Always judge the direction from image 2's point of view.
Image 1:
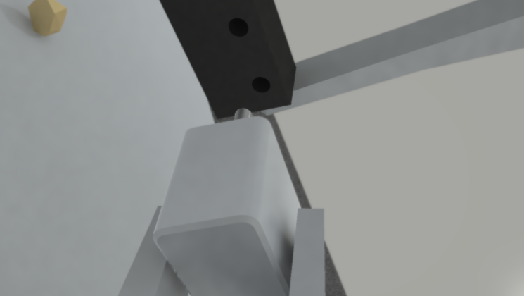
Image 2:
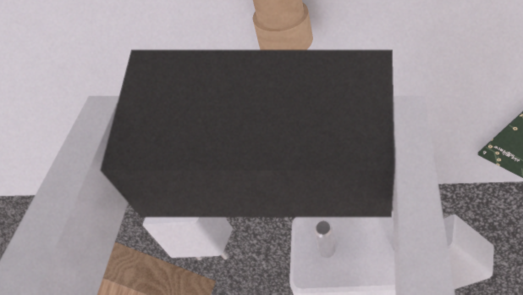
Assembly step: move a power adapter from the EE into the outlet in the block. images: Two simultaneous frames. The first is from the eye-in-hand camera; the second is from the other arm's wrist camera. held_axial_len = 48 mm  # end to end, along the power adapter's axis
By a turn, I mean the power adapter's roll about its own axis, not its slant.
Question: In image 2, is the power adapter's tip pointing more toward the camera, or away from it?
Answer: toward

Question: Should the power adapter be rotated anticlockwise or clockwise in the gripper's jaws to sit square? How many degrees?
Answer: anticlockwise, 12 degrees

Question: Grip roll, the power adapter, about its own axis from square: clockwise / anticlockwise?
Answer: clockwise
